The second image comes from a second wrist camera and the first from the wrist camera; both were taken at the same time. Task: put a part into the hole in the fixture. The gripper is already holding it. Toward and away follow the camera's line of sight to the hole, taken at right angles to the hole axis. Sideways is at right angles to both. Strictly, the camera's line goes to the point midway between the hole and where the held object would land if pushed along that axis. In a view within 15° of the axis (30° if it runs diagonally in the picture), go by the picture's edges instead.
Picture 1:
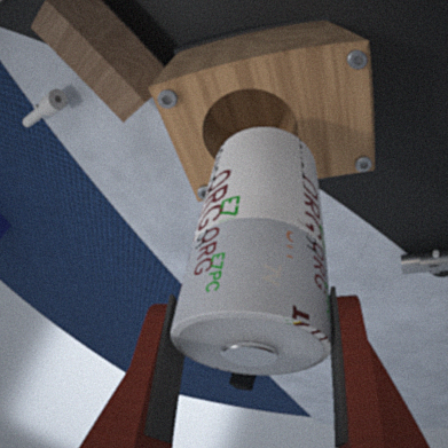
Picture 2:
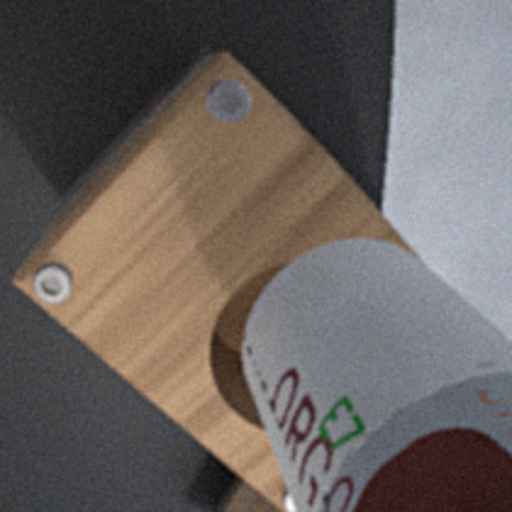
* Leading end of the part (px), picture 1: (265, 170)
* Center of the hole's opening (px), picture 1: (250, 133)
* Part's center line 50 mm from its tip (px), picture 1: (254, 305)
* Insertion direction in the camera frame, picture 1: [0.01, -0.75, 0.66]
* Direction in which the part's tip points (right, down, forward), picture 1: [0.11, -0.78, 0.62]
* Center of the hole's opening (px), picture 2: (304, 352)
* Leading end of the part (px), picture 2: (347, 341)
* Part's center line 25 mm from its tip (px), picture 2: (411, 435)
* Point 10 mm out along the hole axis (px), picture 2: (315, 378)
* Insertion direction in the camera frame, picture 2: [0.07, -0.40, 0.91]
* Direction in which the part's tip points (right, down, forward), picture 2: [-0.03, -0.45, 0.89]
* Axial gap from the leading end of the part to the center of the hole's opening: 13.1 mm
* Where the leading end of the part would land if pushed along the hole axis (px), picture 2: (329, 310)
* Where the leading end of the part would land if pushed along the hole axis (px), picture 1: (263, 151)
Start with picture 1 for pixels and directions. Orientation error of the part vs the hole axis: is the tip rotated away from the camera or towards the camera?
Towards
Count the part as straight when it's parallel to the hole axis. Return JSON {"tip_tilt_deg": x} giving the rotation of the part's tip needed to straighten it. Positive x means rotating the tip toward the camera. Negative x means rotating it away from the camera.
{"tip_tilt_deg": -2}
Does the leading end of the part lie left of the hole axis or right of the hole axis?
Right
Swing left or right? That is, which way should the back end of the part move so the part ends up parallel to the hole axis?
Right
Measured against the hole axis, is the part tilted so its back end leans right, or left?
Left
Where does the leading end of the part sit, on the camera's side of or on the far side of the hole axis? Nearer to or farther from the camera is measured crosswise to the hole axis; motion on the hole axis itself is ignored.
Far side
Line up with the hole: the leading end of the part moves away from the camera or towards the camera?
Towards
